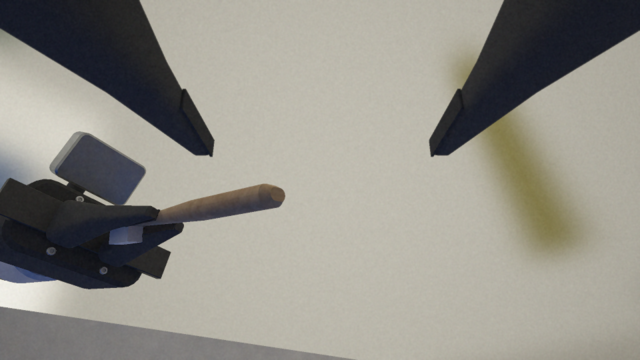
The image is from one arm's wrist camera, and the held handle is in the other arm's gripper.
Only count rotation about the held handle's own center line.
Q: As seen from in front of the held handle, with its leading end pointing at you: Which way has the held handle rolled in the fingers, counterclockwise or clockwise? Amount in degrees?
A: 21 deg counterclockwise

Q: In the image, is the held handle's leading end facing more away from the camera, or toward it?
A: toward

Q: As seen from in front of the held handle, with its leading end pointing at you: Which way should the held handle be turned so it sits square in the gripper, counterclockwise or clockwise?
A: clockwise
